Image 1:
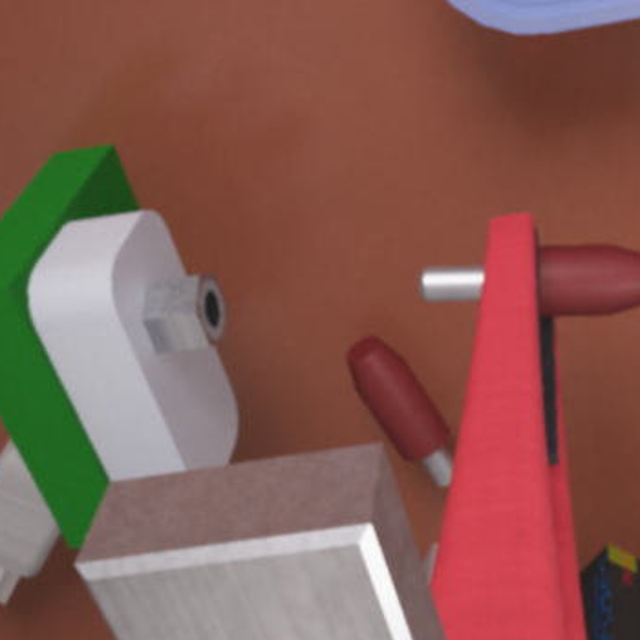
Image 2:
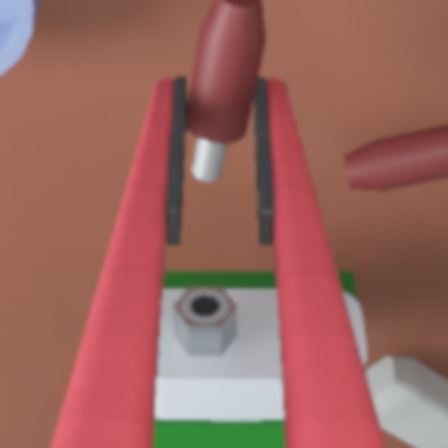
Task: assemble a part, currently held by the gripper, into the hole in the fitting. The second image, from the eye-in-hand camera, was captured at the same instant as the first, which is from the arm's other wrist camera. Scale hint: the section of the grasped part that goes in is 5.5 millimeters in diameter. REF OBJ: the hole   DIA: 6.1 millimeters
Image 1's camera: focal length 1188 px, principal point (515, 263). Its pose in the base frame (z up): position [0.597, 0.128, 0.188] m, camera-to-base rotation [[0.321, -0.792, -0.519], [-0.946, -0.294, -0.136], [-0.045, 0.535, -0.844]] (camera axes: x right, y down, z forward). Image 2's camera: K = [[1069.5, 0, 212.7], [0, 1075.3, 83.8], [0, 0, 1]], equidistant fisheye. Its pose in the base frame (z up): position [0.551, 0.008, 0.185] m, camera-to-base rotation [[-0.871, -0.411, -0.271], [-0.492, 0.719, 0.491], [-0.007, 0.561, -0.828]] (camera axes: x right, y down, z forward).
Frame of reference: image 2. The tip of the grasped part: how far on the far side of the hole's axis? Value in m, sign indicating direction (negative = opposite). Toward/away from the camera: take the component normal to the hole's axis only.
-0.0004

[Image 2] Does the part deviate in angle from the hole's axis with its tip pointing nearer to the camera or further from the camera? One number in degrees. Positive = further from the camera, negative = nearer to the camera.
-2

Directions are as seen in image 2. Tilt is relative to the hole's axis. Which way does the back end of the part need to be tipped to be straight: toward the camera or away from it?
The back end needs to be tipped toward the camera.

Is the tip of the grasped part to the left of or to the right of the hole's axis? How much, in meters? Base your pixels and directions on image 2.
0.0004 m right
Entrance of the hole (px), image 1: (212, 309)
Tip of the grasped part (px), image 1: (420, 284)
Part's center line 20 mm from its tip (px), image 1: (548, 281)
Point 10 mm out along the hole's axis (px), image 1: (271, 301)
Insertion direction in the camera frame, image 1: [-0.98, 0.14, 0.14]
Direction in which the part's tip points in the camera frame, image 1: [-1.00, 0.02, 0.02]
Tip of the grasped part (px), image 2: (206, 175)
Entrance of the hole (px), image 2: (205, 306)
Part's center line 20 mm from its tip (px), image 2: (224, 82)
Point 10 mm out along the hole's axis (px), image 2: (204, 270)
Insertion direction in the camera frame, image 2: [0.00, 0.83, 0.56]
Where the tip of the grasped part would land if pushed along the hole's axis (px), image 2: (207, 307)
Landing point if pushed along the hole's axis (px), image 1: (212, 312)
